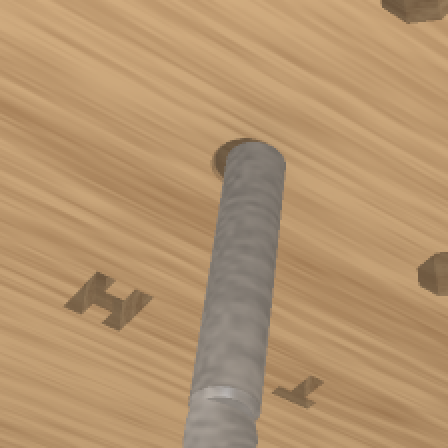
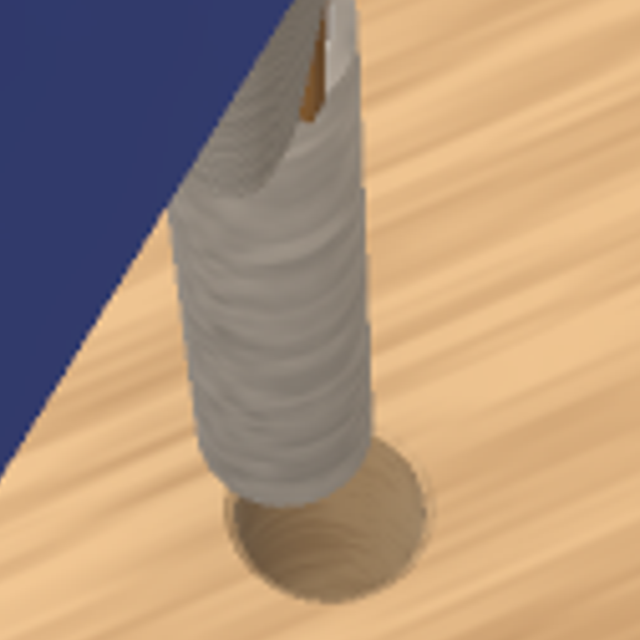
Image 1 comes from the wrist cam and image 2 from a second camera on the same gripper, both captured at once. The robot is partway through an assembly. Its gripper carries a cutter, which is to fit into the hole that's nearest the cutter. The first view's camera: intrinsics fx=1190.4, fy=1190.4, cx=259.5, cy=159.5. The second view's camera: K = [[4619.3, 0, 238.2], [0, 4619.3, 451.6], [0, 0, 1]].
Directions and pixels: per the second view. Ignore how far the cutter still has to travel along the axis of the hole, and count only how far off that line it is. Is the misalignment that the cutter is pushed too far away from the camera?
Yes
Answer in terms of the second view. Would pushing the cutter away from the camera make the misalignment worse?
Yes
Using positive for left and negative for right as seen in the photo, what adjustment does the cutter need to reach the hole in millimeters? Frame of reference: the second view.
-1.5 mm
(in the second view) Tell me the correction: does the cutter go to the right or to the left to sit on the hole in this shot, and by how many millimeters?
To the right, 1.5 millimeters
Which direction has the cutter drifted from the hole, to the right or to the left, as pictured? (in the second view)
It has drifted to the left.
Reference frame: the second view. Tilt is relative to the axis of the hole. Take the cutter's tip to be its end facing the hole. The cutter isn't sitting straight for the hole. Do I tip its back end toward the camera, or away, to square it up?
Away
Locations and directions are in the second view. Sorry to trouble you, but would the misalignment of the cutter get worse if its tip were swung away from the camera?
Yes
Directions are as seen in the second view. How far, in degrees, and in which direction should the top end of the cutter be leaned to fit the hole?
2° to the right
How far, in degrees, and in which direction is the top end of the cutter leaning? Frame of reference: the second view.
2° to the left
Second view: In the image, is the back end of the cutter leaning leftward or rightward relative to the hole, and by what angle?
Leftward, 2°
